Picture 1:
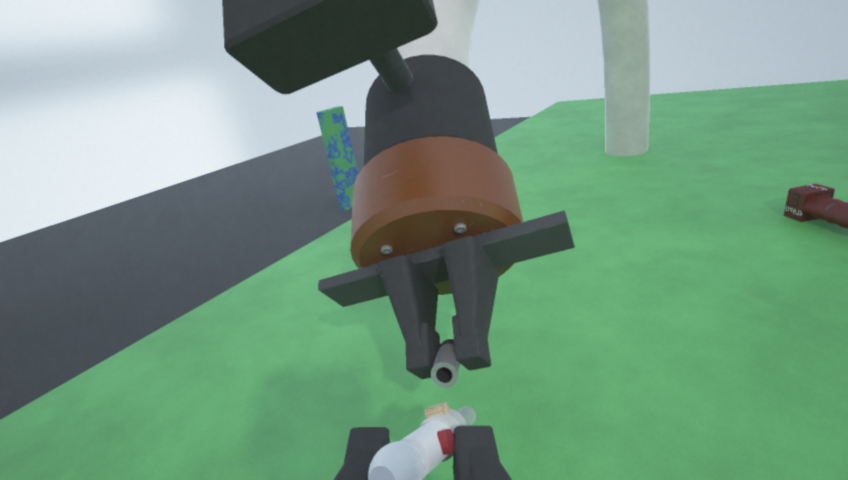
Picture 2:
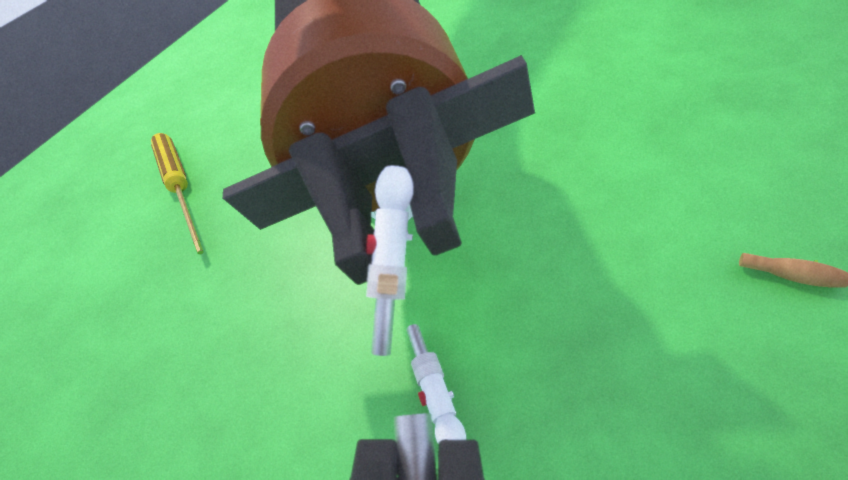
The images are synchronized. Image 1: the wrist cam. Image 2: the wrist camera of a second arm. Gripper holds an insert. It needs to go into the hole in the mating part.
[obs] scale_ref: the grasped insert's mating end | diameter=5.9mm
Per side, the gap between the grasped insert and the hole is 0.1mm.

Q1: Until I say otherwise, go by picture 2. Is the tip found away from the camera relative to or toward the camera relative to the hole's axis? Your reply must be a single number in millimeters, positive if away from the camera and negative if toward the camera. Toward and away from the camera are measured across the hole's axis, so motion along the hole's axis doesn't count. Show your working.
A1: Picture 2: tip at [380, 354], hole at [412, 415]
Picture 1: tip at [467, 415], hole at [444, 375]
Let g be the gap along the axis, d the offset away from picture 2's camera, and s the offset to the right in picture 2
s ≈ -7.7 mm
In picture 2 it looks 17.5 mm out along the axis: 1.0 g - 0.02 d = 17.5
In picture 1 it looks 9.8 mm out along the axis: 0.46 g + 0.73 d + 0.5 s = 9.8
Solving: g = 17.7 mm, d = 7.6 mm
Final answer: 7.6
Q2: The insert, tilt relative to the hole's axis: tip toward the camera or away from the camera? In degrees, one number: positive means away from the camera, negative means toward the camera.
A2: 19
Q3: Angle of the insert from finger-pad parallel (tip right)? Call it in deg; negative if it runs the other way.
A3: -25
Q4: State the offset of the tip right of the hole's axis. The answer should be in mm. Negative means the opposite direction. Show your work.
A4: Tip at [380, 354], hole at [412, 415]
Gap along the axis ≈ 17.7 mm
Pushed straight in, it lands at [384, 418]
Its miss has a component of 28.4 px left
Scale that way ≈ 3.69 px/mm
Offset = 28.4 / 3.69 = 7.7 mm
Final answer: -7.7
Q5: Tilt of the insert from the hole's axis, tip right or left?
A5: Left
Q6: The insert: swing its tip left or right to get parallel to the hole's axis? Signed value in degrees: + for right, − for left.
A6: 8
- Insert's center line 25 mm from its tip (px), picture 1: [438, 438]
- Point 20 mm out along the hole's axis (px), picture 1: [436, 403]
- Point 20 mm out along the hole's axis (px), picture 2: [406, 339]
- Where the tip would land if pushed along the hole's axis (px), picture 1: [471, 388]
